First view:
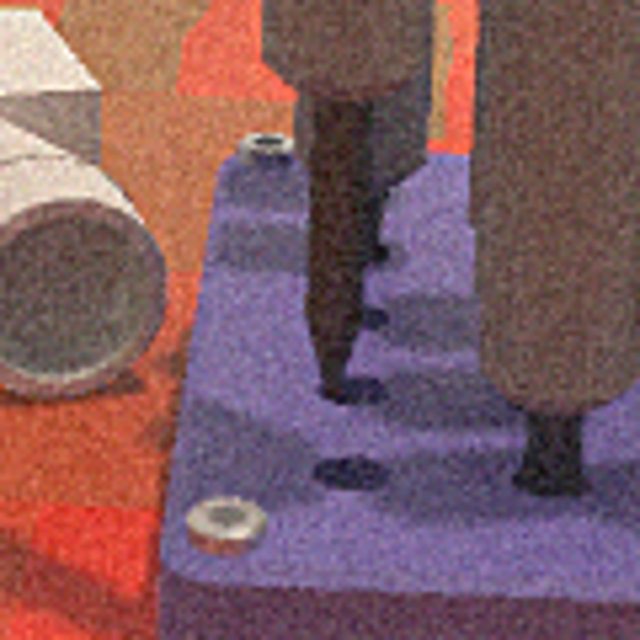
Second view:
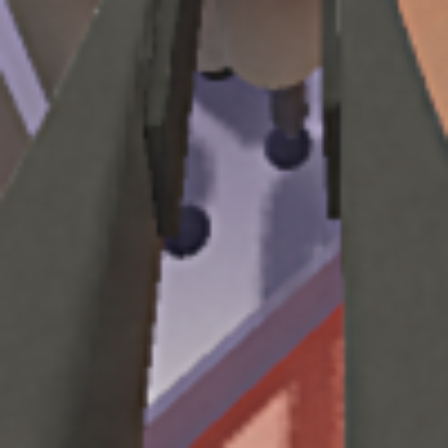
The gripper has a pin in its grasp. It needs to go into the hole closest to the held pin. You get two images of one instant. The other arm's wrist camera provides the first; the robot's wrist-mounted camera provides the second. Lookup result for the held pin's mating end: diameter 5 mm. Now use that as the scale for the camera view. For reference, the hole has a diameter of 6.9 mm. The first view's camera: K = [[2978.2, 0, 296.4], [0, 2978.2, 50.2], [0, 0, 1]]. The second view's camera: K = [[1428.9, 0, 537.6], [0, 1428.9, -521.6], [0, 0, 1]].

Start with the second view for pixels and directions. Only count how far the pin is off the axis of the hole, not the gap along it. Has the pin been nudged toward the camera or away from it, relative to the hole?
Toward it
